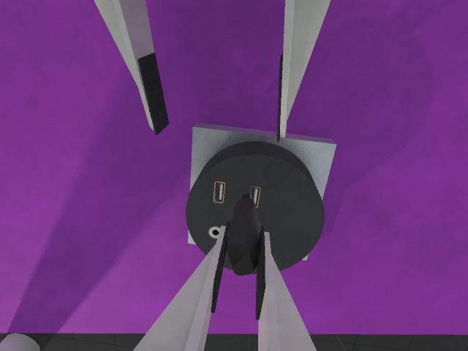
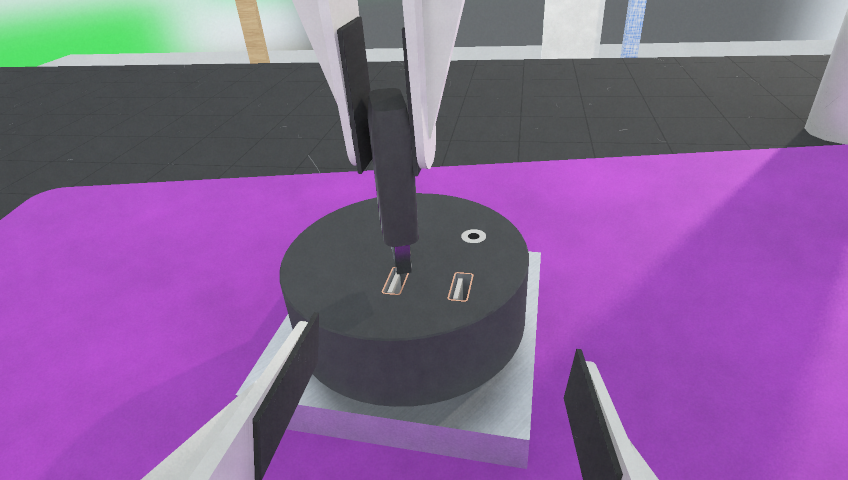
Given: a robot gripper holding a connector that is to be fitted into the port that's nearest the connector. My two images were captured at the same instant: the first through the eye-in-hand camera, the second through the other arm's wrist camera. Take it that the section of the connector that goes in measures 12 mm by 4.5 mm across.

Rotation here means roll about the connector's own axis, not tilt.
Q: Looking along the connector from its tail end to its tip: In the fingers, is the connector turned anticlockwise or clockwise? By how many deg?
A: Anticlockwise, 23°
